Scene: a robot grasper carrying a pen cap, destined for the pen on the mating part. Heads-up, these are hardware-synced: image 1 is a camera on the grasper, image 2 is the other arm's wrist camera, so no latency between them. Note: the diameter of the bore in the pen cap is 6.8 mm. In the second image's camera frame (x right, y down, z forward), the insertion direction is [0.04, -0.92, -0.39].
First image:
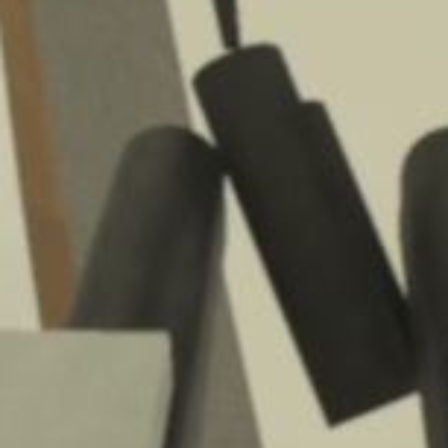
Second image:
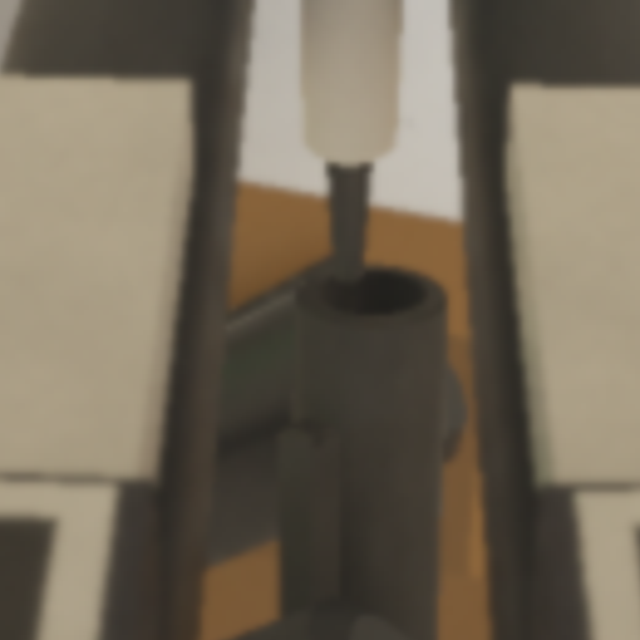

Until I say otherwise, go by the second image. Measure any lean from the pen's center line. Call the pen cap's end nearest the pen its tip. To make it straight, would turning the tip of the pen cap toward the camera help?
Yes
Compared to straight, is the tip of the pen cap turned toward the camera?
No
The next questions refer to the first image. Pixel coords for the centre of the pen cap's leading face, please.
[234, 64]
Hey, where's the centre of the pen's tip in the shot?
[231, 46]
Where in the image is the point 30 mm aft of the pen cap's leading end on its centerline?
[351, 350]
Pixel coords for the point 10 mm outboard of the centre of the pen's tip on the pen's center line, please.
[247, 144]
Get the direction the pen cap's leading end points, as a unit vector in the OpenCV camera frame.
[-0.38, -0.90, 0.21]
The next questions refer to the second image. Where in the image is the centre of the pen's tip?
[348, 273]
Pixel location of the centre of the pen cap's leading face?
[371, 292]
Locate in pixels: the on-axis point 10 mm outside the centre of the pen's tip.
[346, 399]
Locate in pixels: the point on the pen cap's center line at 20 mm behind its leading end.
[367, 567]
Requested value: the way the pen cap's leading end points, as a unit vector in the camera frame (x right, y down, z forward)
[0.03, -0.98, -0.19]
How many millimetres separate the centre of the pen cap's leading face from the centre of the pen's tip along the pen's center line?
1.4 mm
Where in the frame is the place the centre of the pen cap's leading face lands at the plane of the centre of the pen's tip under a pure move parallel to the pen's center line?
[371, 273]
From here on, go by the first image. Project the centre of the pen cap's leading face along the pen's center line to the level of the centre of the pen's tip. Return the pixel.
[232, 50]
